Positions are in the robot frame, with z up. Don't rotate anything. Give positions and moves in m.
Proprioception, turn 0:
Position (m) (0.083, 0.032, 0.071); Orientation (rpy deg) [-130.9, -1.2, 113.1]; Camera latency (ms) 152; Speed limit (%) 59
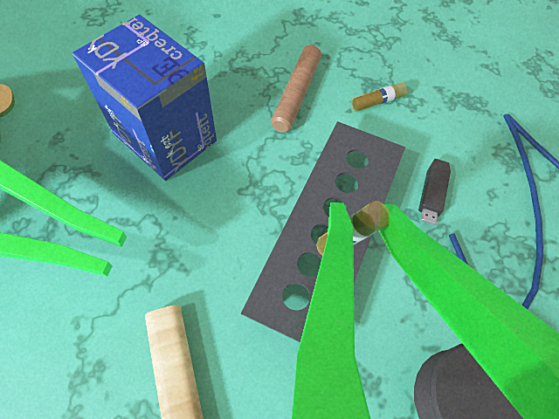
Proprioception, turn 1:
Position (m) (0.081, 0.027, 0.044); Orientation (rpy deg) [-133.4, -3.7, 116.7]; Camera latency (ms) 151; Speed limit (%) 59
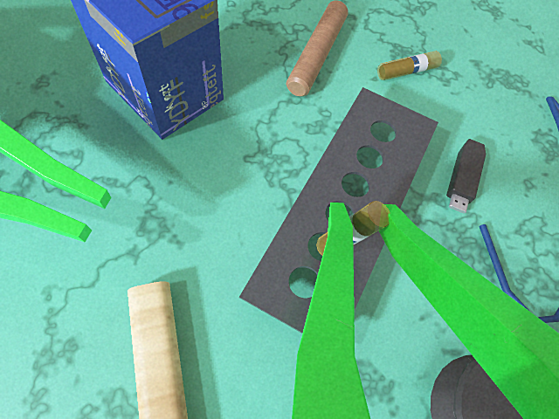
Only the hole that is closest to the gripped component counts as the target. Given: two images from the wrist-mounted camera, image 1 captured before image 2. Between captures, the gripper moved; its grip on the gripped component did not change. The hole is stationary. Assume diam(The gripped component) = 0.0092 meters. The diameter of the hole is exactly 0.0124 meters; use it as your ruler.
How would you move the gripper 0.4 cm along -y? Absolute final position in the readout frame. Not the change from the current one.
(0.081, 0.023, 0.044)

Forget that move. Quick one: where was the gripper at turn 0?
(0.083, 0.032, 0.071)
